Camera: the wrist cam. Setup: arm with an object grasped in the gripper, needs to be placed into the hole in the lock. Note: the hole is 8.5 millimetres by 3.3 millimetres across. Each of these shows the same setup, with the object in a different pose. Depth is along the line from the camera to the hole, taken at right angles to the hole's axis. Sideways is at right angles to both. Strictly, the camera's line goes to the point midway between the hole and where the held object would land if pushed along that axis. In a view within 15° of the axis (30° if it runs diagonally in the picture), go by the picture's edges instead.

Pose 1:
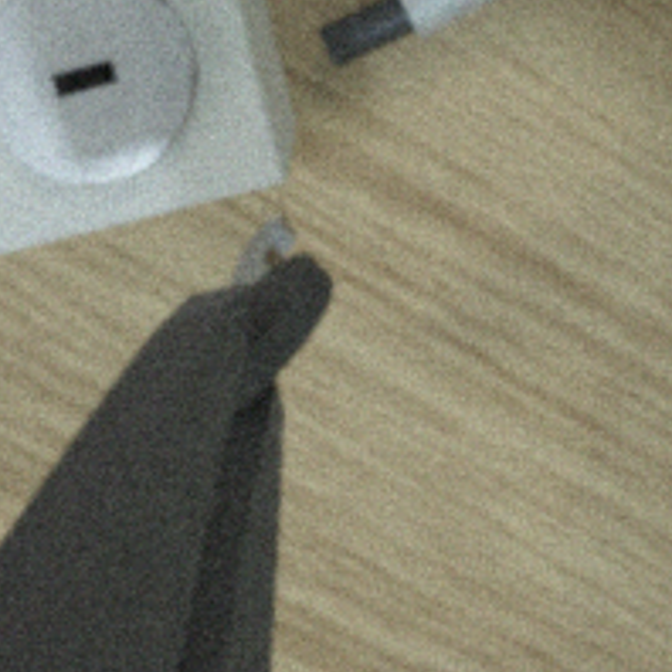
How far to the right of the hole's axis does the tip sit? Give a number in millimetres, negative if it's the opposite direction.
+25
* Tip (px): (271, 232)
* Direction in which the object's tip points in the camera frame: [0.00, -0.41, 0.91]

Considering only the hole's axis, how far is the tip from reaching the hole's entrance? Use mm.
Can't tell exactly from nearly end-on: roughly 0 to 22 mm. A look from the side would help.

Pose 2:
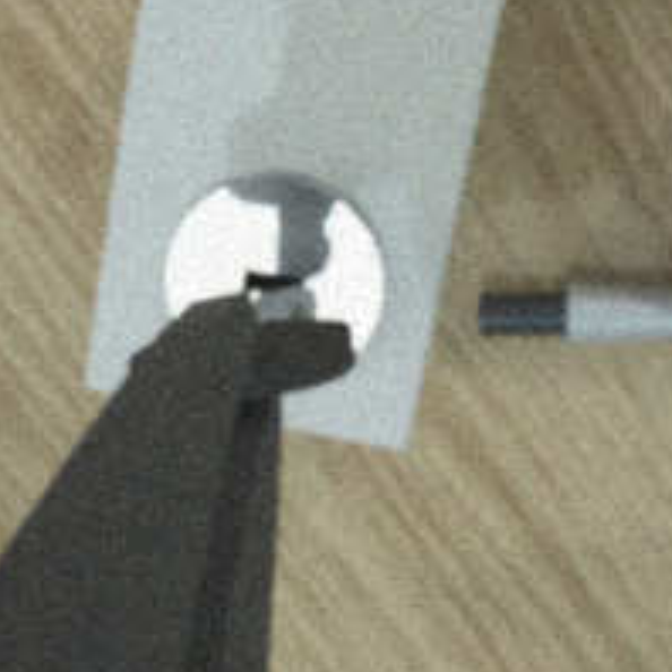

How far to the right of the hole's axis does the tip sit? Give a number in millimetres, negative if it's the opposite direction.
+3
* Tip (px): (294, 297)
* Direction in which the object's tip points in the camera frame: [0.07, -0.22, 0.97]
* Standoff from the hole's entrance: 6 mm

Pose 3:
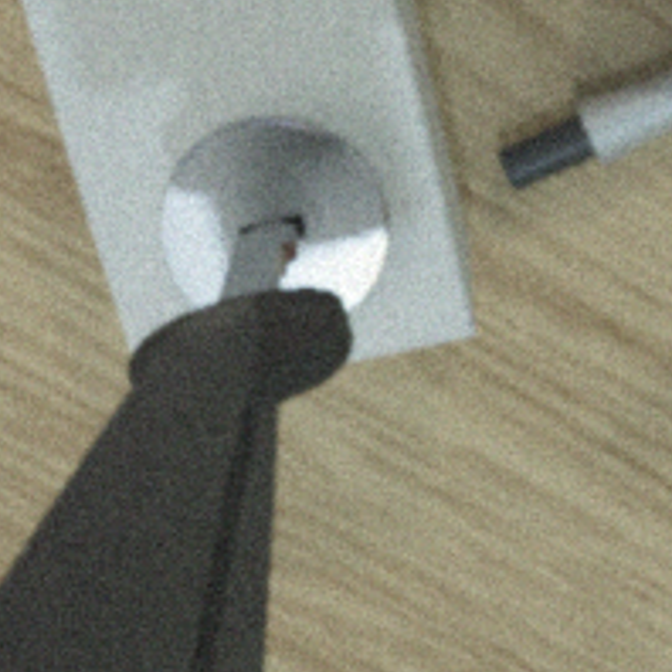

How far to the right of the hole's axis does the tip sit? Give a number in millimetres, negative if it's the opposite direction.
0
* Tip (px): (272, 233)
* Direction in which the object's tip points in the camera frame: [0.00, -0.41, 0.91]
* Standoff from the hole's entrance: 0 mm

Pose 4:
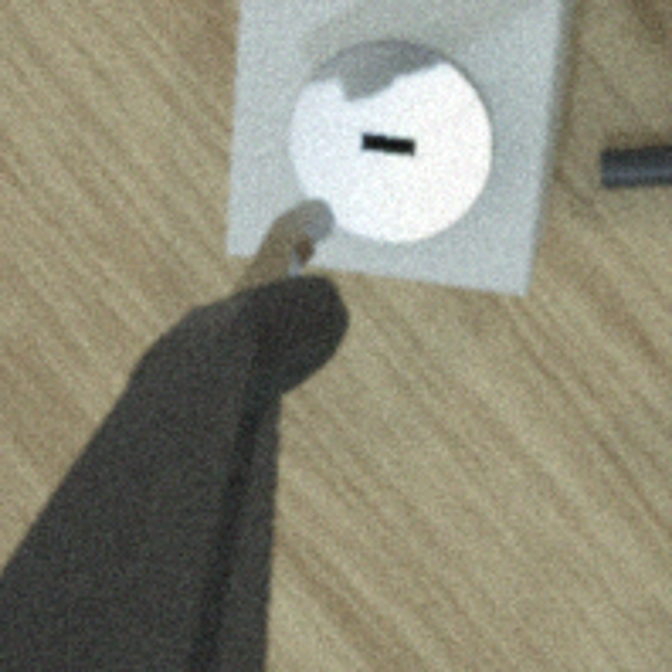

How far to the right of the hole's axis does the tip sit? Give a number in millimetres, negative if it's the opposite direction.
-5
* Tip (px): (313, 208)
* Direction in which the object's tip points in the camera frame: [0.15, -0.49, 0.86]
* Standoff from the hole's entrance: 29 mm

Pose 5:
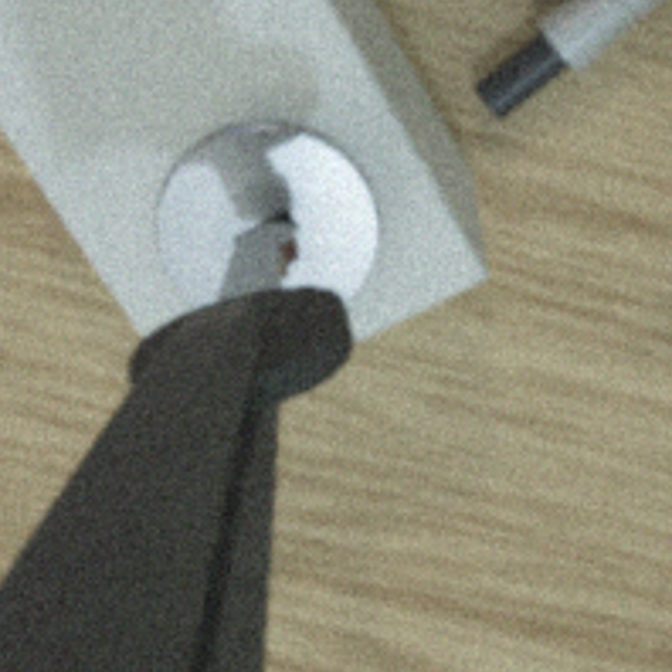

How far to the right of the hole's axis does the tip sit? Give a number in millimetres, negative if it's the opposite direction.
+1
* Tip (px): (272, 233)
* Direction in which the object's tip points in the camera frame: [0.00, -0.41, 0.91]
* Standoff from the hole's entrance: 4 mm

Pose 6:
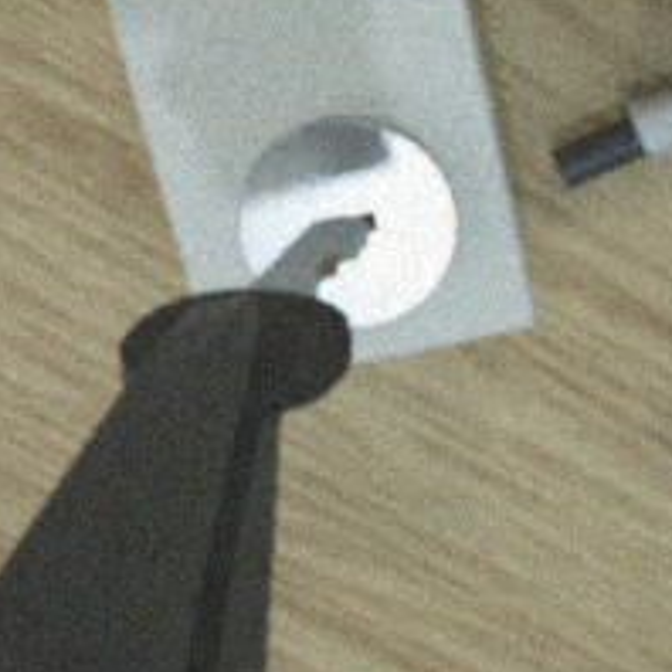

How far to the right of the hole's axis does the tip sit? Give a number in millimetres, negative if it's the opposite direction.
0
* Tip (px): (350, 224)
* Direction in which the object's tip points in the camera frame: [0.28, -0.44, 0.85]
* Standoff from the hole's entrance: 13 mm

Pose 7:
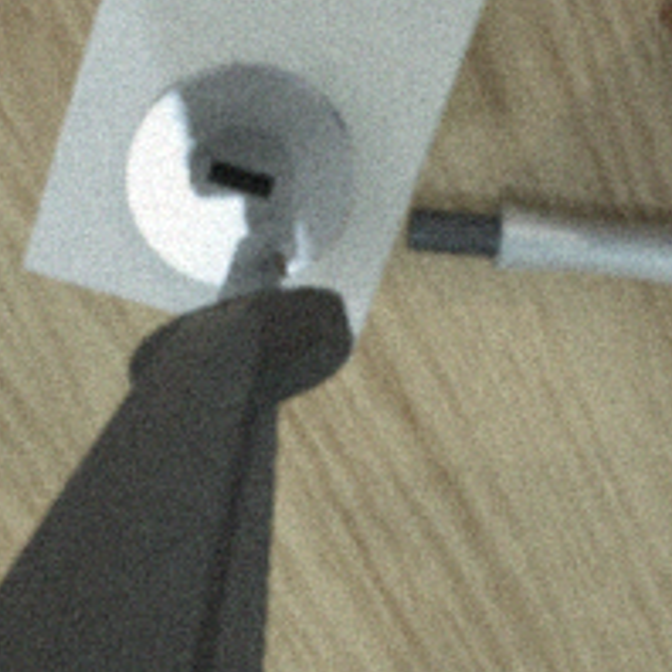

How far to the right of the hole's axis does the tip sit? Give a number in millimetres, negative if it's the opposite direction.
+4
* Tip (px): (272, 233)
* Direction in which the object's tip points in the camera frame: [0.00, -0.41, 0.91]
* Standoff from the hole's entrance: 2 mm

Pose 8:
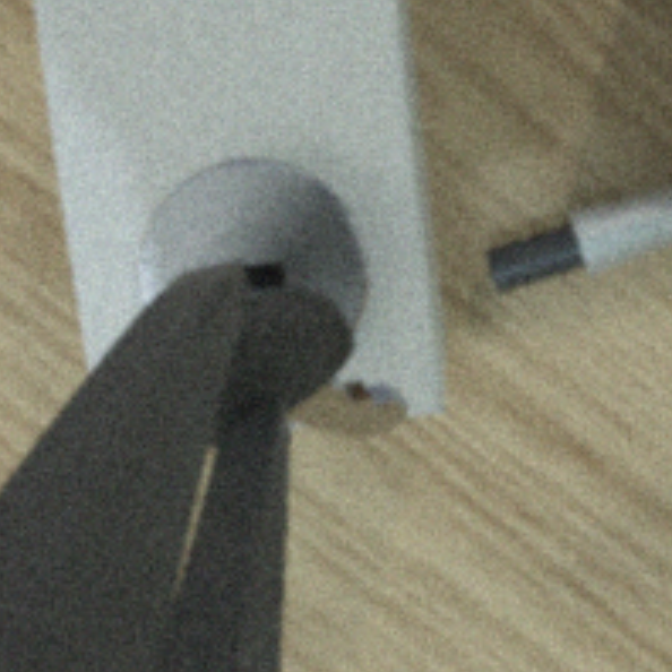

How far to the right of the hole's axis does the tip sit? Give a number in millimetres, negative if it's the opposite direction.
+18
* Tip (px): (392, 416)
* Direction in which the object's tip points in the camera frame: [0.40, 0.14, 0.90]

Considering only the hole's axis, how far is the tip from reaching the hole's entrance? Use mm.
Can't tell exactly from nearly end-on: roughly 0 to 11 mm. A look from the side would help.
